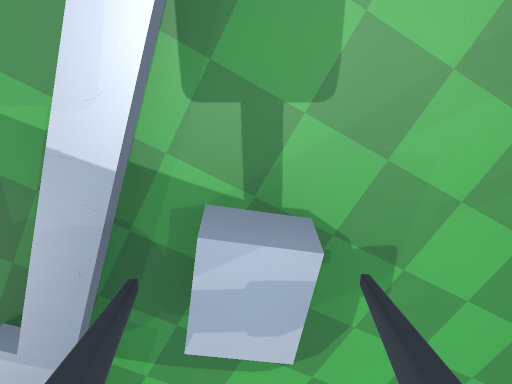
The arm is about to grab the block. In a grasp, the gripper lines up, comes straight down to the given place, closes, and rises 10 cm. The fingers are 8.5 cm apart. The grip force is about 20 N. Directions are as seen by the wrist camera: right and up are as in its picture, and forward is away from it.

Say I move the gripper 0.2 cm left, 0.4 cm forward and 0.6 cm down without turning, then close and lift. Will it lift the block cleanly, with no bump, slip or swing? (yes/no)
yes
